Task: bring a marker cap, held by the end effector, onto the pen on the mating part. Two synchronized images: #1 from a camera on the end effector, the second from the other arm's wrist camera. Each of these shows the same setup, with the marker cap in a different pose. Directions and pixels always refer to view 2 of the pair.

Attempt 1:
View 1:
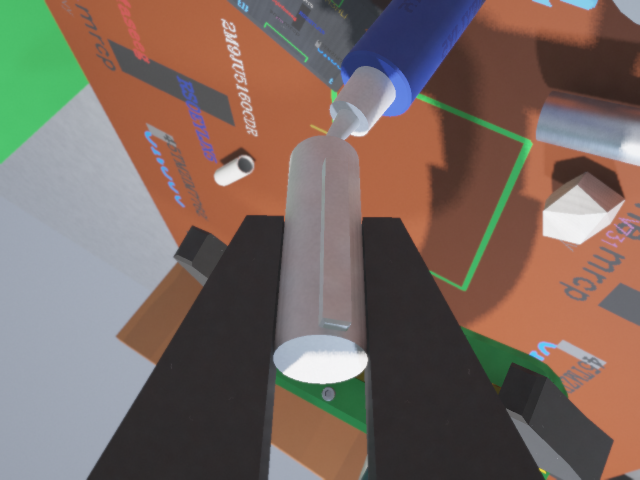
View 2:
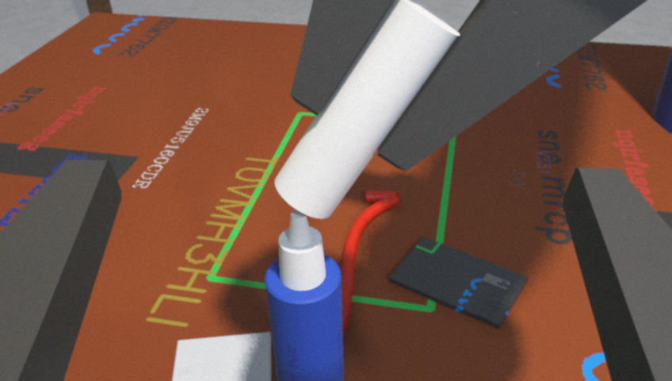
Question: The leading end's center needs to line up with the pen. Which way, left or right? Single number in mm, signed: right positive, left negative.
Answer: -1.4
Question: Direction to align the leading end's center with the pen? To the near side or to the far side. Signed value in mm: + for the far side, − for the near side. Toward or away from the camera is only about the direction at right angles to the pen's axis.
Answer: 0.8

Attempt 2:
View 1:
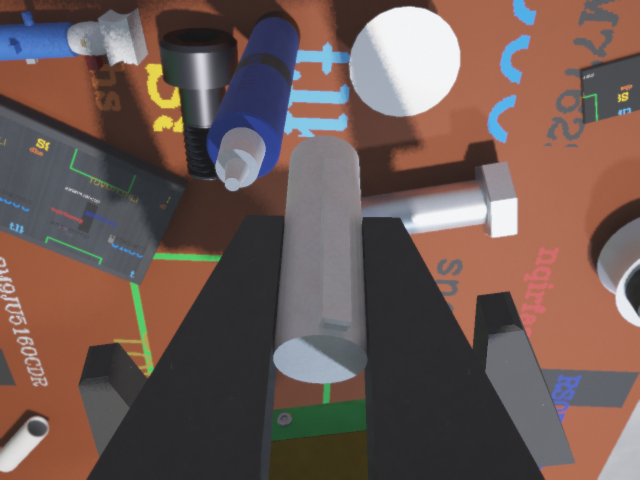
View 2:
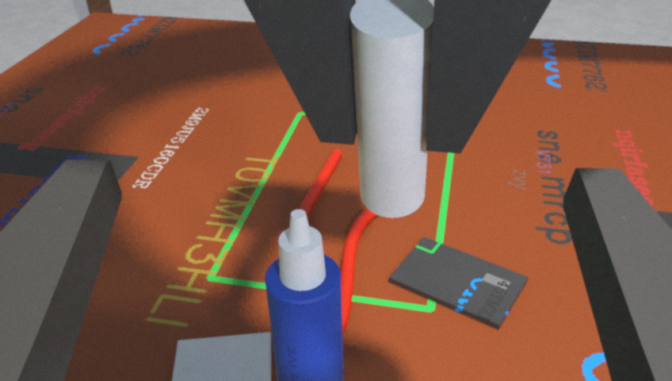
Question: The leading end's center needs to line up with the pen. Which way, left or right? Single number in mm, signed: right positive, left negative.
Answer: -22.8
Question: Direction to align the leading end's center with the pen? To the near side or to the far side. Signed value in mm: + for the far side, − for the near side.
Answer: -3.5

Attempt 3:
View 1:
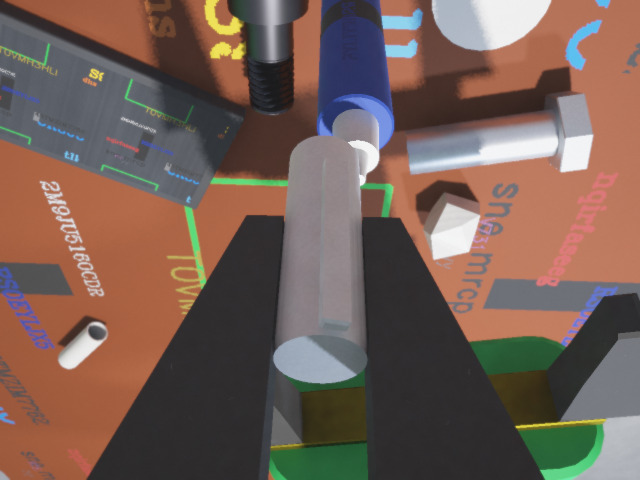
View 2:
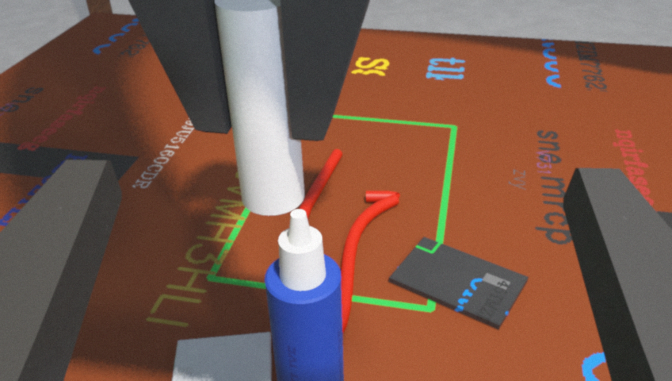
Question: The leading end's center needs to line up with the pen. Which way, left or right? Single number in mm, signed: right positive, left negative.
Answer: 5.7
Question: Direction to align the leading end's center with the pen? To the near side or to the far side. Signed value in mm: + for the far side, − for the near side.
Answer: -7.5

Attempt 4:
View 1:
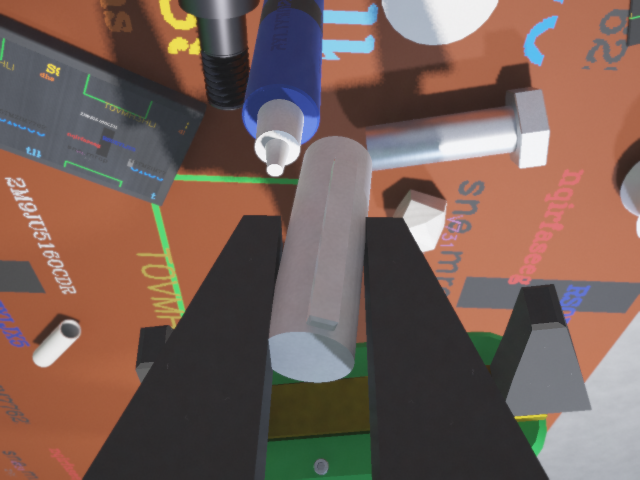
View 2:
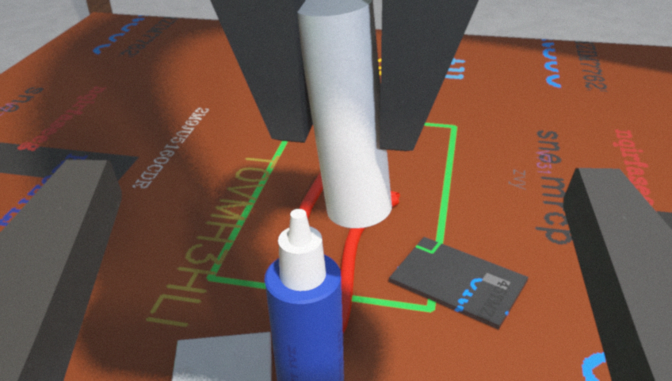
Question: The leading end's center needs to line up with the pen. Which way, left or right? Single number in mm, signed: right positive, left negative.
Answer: -14.7

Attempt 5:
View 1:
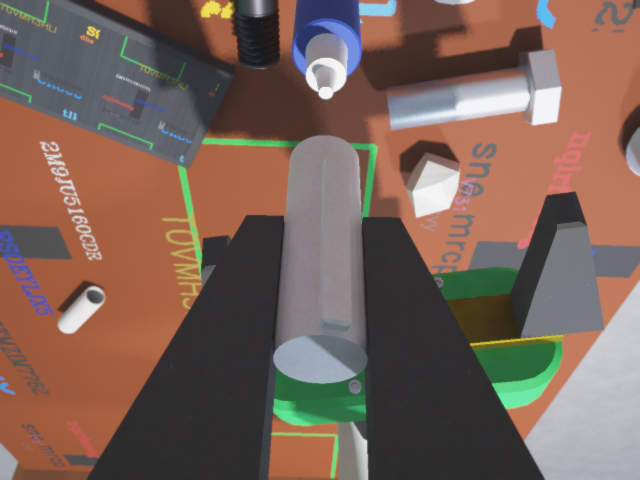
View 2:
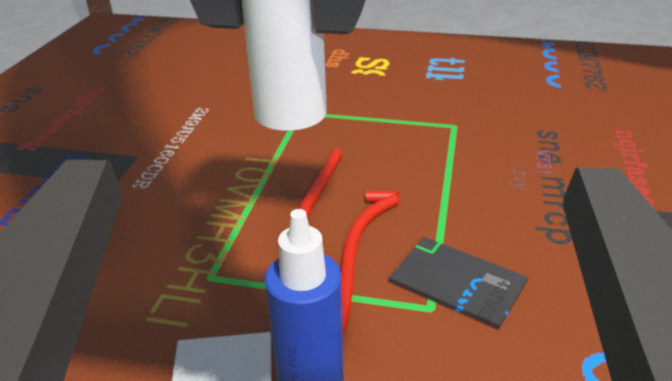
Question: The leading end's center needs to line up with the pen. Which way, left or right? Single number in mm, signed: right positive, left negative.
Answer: 0.0
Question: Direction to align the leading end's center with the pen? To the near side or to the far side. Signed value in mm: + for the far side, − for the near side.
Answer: 0.0
